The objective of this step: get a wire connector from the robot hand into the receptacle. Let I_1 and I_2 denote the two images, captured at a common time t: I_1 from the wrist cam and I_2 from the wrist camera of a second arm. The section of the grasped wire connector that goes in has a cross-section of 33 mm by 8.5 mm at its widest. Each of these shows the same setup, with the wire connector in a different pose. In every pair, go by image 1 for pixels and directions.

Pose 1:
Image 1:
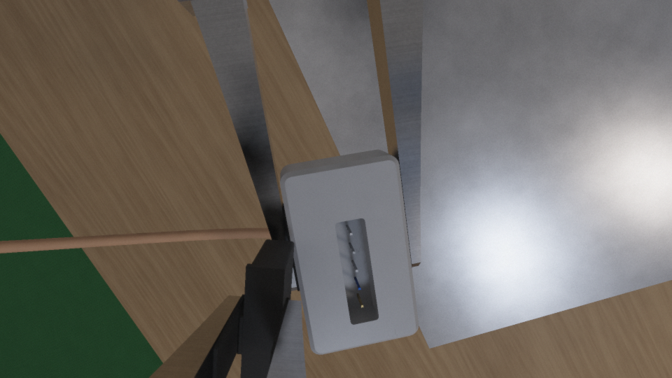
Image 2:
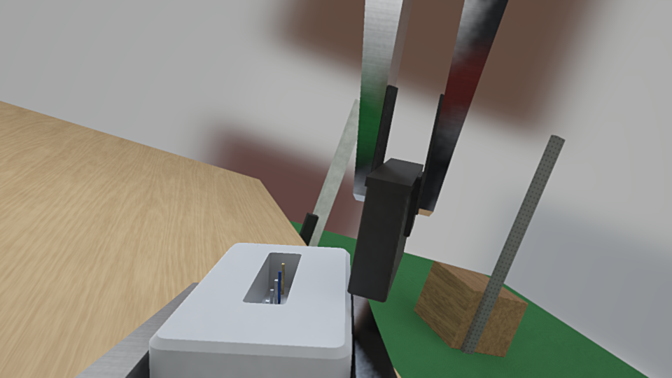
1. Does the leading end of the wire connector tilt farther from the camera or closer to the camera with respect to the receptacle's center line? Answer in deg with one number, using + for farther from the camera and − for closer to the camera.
3.2
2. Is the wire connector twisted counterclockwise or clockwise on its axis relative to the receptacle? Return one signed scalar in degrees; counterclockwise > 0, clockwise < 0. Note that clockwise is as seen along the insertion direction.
-13.5
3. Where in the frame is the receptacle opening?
(357, 272)
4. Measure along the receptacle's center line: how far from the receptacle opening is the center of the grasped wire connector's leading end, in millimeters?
2.1 mm

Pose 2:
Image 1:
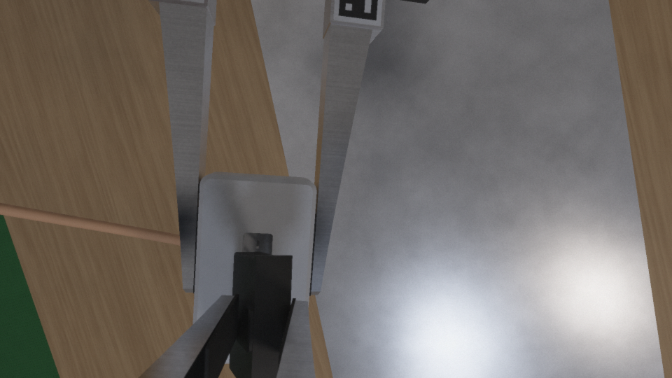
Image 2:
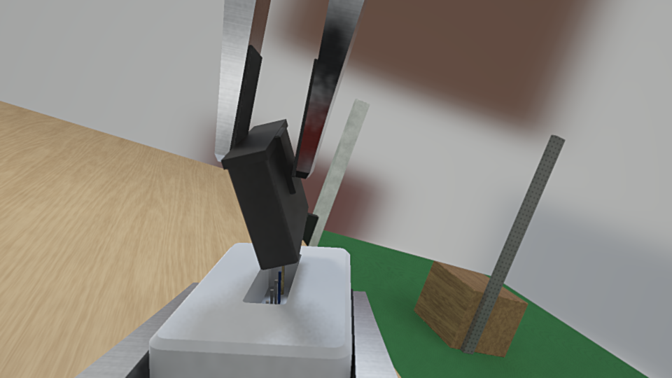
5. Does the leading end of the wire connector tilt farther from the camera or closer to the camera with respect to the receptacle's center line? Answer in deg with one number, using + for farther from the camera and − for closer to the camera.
10.7
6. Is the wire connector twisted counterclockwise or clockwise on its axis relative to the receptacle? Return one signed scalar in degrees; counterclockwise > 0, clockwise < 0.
0.0
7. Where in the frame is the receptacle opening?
(255, 286)
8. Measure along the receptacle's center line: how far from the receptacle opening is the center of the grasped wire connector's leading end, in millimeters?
9.0 mm

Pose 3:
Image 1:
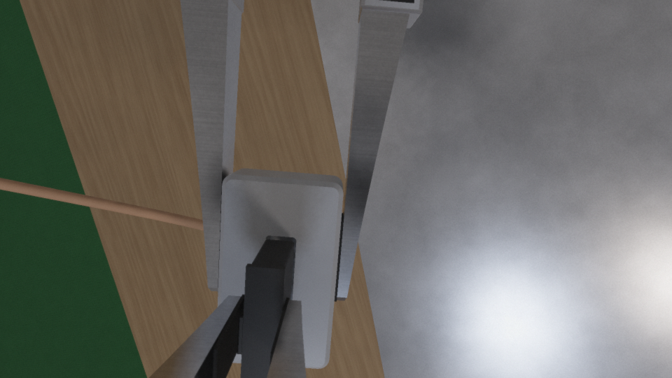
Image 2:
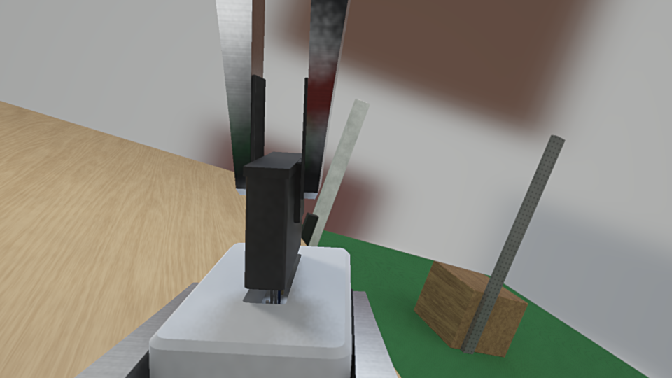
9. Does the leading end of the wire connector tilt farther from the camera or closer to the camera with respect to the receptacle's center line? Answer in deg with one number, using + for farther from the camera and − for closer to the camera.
0.0
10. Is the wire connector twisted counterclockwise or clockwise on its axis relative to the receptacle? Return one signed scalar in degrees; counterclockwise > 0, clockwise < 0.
0.0
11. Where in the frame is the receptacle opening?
(277, 290)
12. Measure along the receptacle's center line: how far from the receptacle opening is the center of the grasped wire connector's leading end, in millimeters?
2.8 mm
